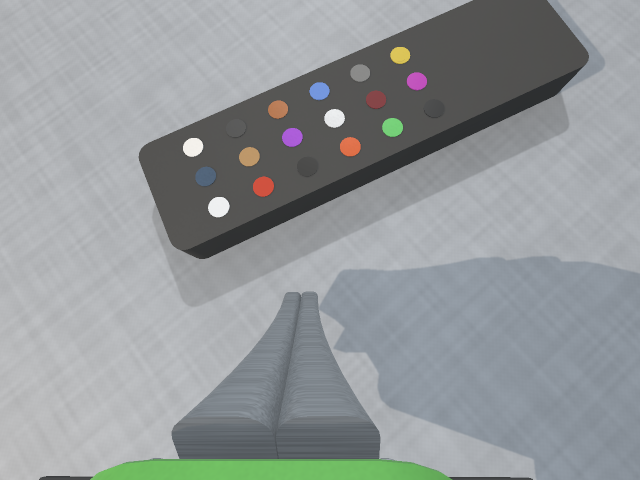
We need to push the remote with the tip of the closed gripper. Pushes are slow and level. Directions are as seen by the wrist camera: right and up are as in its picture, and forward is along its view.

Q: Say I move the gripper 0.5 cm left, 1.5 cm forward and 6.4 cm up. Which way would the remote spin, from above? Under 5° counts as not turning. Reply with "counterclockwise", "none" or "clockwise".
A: clockwise

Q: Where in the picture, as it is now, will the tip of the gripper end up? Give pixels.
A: [291, 120]

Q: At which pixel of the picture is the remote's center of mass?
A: [363, 118]

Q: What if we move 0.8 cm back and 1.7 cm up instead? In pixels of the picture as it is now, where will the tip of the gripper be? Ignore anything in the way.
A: [301, 254]

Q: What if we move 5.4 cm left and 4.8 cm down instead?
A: [130, 458]

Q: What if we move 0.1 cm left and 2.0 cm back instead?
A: [294, 320]
